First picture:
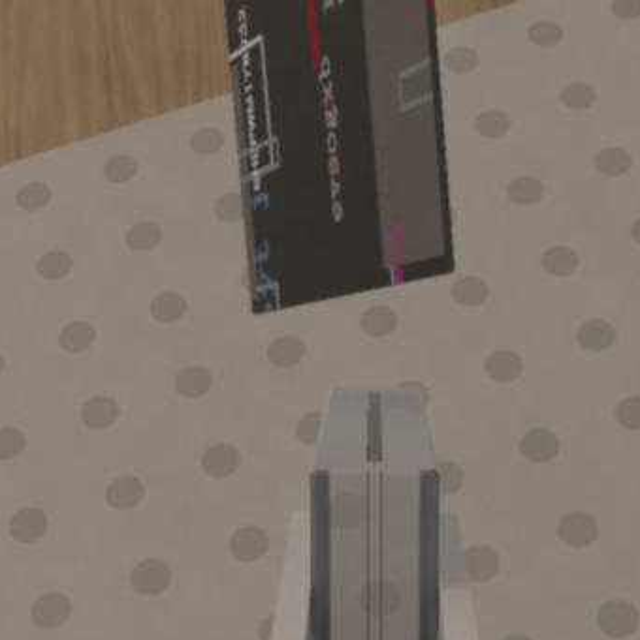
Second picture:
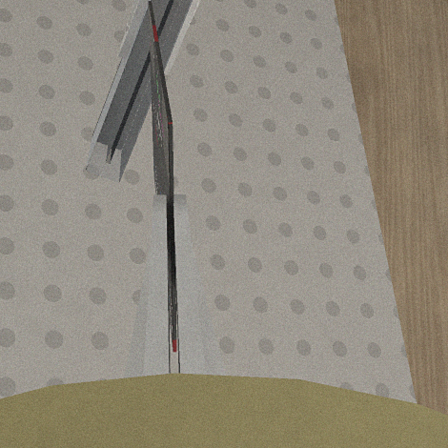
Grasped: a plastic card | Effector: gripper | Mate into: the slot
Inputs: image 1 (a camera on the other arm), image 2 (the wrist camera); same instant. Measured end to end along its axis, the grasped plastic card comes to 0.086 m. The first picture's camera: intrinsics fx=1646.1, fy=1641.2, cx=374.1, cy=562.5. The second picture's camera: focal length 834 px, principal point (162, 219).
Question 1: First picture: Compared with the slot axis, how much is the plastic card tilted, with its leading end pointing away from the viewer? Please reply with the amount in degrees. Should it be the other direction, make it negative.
-7

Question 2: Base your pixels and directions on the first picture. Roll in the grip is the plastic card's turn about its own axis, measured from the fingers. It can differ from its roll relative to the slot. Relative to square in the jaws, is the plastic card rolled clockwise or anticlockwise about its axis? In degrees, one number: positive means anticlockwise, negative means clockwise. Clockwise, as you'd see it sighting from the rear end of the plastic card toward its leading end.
0

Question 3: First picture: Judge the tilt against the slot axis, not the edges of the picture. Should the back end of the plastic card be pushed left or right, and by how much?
Right, 5°

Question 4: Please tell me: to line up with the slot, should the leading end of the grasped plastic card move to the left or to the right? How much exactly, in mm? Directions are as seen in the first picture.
4 mm right

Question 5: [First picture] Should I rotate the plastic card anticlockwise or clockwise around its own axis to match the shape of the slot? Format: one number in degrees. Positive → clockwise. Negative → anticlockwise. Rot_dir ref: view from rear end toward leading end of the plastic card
23

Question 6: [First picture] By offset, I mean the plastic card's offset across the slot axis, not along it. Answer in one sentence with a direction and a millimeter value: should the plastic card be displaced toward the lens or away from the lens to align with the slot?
It should be displaced 2 mm away from the lens.
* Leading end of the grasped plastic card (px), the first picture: (339, 296)
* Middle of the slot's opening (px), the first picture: (374, 420)
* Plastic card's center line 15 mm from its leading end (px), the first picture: (327, 152)
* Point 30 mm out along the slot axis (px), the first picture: (374, 134)
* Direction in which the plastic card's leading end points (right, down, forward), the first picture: [0.08, 0.99, 0.11]
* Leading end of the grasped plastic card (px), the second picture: (152, 93)
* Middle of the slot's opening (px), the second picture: (138, 84)
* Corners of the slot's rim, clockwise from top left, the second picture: (168, 1), (173, 3), (110, 161), (106, 160)
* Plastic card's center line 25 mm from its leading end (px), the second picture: (157, 127)
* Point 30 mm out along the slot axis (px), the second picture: (138, 108)
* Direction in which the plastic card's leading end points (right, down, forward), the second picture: [-0.06, -0.49, 0.87]
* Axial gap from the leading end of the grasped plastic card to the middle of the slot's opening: 13 mm
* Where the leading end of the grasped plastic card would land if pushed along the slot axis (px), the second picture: (152, 83)
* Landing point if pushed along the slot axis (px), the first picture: (339, 423)
